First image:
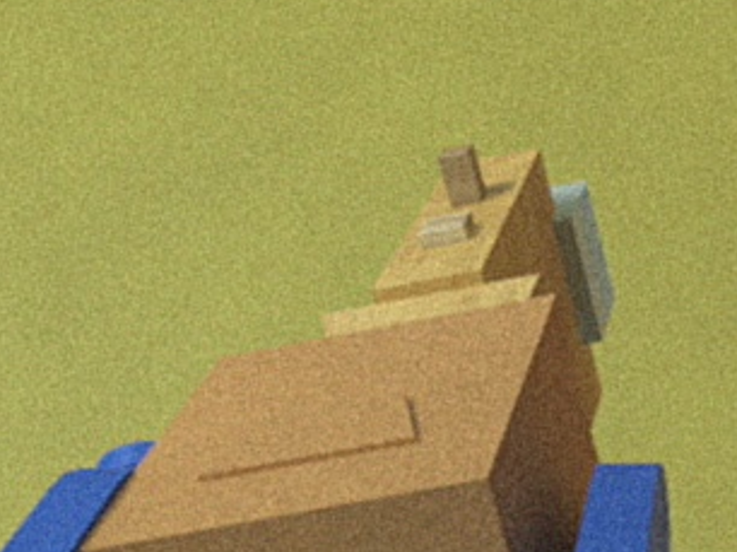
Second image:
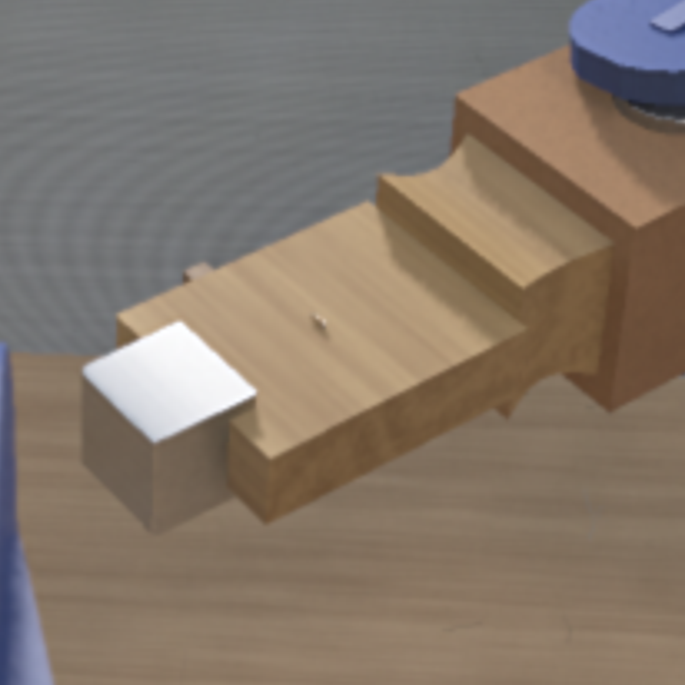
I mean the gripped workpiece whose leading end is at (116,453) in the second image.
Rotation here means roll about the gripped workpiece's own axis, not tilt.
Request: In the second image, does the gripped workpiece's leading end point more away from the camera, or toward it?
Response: Toward
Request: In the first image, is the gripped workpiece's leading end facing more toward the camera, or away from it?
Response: Away
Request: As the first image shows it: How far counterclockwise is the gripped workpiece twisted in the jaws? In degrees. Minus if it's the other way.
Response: 11
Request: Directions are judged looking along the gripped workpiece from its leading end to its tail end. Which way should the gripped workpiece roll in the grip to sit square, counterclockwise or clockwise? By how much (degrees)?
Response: Counterclockwise, 11 deg
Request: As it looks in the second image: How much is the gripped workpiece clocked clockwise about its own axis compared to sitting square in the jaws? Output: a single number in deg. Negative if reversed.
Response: 11
